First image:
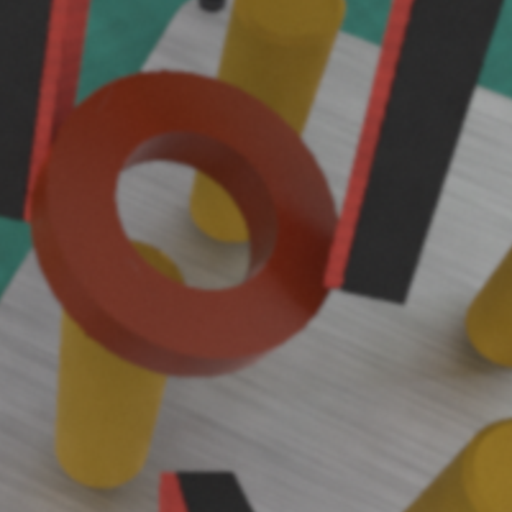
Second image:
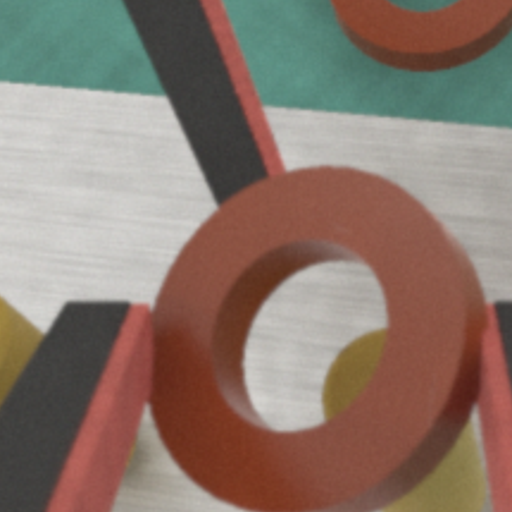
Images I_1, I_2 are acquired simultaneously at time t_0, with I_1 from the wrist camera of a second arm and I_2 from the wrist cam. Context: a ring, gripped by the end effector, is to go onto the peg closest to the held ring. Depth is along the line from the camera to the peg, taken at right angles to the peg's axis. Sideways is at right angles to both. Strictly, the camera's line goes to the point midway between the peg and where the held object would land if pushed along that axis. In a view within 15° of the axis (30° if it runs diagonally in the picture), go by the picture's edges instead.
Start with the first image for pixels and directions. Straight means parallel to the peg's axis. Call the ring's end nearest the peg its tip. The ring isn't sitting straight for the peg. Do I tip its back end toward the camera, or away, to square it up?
Away
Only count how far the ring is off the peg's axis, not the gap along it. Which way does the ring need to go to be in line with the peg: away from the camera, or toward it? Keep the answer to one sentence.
It needs to go away from the camera.
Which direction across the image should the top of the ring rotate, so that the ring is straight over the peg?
Left
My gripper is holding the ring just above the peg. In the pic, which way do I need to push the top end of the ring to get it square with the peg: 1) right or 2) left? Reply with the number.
2
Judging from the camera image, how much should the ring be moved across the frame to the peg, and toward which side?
5.0 mm toward the left
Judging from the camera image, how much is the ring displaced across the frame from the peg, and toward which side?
5.0 mm toward the right
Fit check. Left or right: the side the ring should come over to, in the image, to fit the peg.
Left
